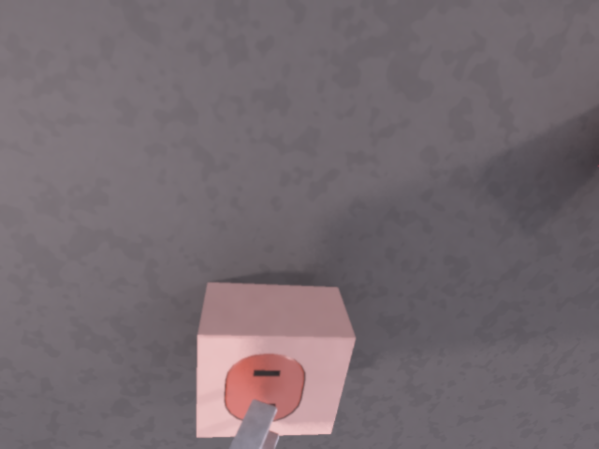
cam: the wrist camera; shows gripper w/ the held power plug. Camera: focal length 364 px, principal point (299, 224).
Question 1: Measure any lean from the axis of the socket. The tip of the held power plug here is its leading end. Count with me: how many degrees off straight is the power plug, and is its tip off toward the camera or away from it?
8 degrees, toward the camera.
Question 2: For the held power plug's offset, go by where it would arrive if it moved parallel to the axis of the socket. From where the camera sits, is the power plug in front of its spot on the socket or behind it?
behind
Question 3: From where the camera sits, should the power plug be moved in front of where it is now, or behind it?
in front
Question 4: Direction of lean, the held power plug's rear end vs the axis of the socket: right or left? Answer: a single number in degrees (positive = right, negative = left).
-26
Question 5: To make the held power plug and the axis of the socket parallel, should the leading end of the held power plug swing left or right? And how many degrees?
Left, 26°
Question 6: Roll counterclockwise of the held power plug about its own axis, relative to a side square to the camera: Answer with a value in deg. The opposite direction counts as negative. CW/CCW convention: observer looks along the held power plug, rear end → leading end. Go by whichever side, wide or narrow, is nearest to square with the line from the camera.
15
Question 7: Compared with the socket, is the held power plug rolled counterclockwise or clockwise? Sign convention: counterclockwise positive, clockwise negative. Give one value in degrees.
7
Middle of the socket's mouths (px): (264, 390)
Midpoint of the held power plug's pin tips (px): (266, 417)
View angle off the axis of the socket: 51°
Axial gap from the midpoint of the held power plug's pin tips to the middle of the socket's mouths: 7.0 mm
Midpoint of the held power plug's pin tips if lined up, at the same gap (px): (265, 413)
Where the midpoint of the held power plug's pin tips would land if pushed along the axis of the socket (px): (266, 394)
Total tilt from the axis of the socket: 27°
